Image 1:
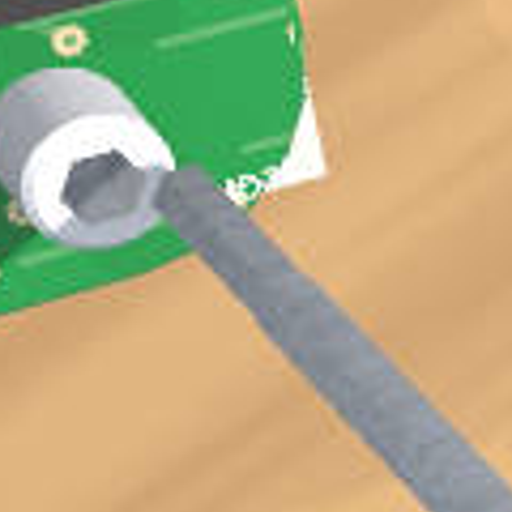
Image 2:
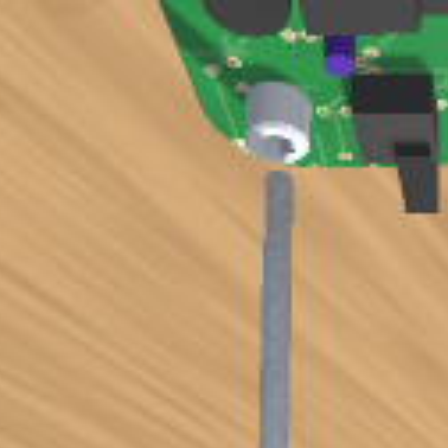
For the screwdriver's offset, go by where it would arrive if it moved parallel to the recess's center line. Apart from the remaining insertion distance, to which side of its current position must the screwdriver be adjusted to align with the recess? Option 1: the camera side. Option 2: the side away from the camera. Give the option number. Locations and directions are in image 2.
1
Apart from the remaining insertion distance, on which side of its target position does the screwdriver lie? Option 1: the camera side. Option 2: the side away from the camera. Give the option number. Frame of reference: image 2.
2
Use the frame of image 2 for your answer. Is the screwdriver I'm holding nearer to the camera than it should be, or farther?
It's farther than it should be.
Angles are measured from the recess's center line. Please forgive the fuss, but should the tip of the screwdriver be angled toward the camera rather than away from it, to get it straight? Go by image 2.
No
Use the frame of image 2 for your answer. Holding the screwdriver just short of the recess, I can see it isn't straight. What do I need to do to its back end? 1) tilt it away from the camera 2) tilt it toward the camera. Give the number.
2
